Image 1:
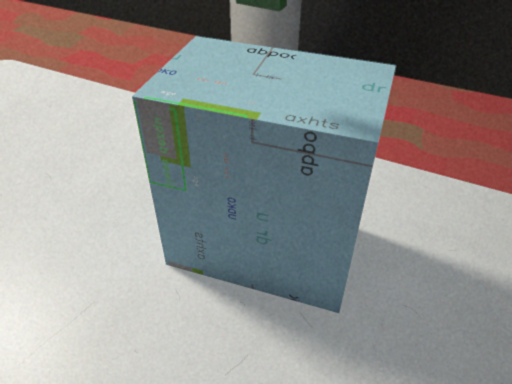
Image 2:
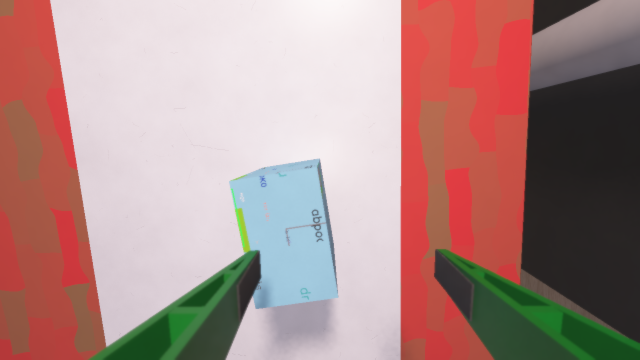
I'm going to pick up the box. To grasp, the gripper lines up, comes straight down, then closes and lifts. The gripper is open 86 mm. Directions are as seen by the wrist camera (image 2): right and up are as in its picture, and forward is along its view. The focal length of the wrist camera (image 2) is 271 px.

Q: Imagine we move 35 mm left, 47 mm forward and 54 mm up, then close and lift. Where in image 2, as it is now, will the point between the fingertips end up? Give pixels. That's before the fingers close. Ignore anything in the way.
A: [288, 160]

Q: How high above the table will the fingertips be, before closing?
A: 66 mm

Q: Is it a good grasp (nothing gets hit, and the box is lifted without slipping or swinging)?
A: No
